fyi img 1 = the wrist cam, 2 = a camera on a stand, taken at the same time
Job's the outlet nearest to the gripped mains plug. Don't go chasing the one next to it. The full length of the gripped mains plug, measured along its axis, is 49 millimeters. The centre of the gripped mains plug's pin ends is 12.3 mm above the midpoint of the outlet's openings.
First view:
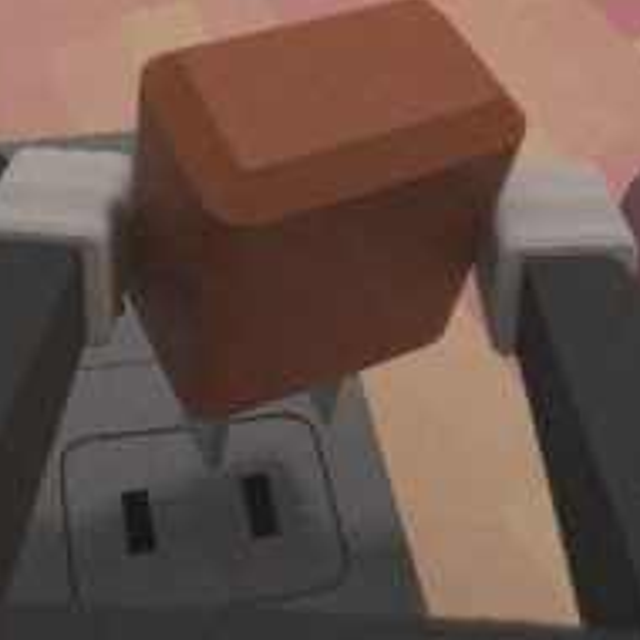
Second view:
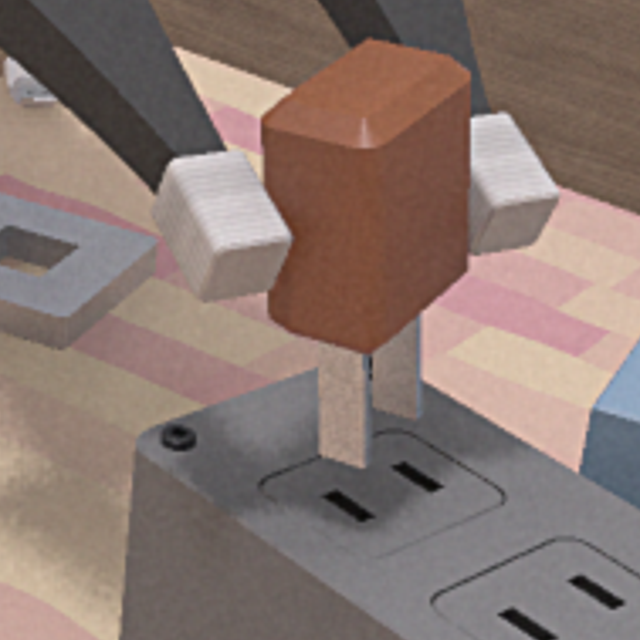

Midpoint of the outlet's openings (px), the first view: (199, 514)
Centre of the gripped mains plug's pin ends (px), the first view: (260, 422)
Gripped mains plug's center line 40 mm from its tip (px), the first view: (321, 163)
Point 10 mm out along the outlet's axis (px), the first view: (193, 469)
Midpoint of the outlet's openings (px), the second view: (383, 491)
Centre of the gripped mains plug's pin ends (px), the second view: (371, 437)
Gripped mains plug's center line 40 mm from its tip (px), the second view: (368, 149)
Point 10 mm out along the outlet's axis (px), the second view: (392, 426)
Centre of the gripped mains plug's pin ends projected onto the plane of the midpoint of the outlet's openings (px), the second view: (360, 518)
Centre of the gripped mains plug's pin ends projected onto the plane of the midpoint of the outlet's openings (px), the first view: (262, 480)

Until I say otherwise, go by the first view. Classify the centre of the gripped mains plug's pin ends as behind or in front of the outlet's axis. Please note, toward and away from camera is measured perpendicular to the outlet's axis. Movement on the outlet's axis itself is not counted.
Behind

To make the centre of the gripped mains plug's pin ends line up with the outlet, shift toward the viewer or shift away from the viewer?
Toward

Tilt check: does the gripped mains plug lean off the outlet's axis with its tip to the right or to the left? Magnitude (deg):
Left, 7°

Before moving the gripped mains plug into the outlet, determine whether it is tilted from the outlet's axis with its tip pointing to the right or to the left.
Left

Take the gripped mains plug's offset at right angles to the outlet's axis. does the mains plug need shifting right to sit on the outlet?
no

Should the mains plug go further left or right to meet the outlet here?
left

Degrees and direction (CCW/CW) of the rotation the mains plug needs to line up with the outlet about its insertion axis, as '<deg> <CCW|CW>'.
15 CW

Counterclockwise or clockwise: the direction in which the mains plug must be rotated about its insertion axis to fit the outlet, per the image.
clockwise

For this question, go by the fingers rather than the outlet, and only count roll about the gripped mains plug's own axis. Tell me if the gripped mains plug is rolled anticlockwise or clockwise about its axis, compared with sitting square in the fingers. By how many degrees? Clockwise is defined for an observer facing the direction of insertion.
Anticlockwise, 28°

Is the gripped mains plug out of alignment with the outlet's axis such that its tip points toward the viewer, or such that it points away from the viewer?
Away

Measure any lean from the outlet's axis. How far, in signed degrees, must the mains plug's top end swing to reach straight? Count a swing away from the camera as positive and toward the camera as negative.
+3°

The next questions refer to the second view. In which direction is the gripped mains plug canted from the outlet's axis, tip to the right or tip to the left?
Right
